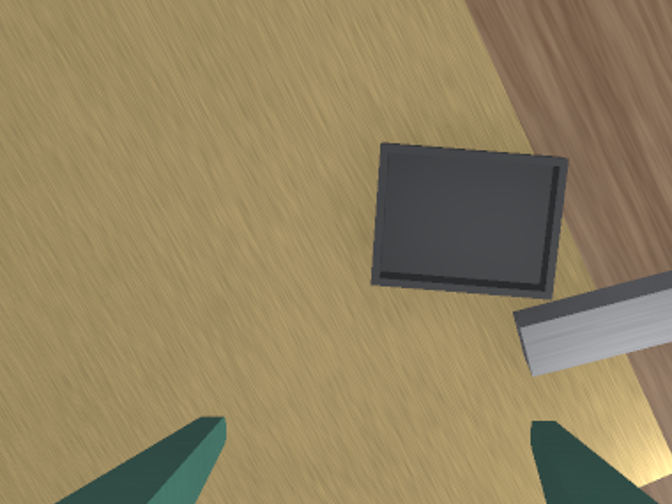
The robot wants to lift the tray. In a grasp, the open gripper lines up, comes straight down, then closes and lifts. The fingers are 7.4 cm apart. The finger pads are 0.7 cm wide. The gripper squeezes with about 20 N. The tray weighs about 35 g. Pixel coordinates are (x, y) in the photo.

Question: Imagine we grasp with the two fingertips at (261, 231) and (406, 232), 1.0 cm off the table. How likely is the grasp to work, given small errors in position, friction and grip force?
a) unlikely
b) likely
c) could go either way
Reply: b
